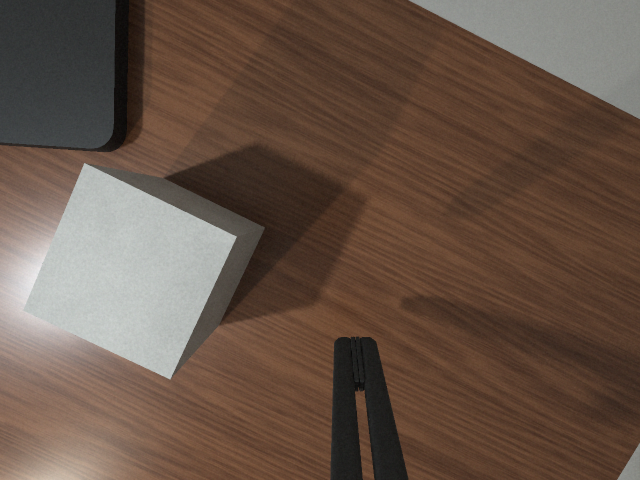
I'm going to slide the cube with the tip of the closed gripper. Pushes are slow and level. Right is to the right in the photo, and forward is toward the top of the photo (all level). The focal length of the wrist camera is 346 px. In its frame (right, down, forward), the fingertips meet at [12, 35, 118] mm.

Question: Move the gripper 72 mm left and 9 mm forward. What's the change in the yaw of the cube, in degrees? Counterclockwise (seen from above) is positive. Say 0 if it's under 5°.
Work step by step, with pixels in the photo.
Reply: The push goes from [354, 341] to [143, 315].
In the photo, it goes mostly left.
The center of mass is at [165, 261]. Projected to the push's height, it's at [157, 264].
The push's line passes below the center of mass.
Pushing left, below the center of mass, turns it clockwise.
Answer: -38

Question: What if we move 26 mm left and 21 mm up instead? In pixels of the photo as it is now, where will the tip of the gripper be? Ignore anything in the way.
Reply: [268, 370]

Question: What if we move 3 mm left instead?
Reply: [346, 341]

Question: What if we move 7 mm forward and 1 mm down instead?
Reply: [354, 321]

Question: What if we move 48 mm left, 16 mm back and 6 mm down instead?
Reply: [220, 377]

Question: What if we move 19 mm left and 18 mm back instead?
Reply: [299, 391]
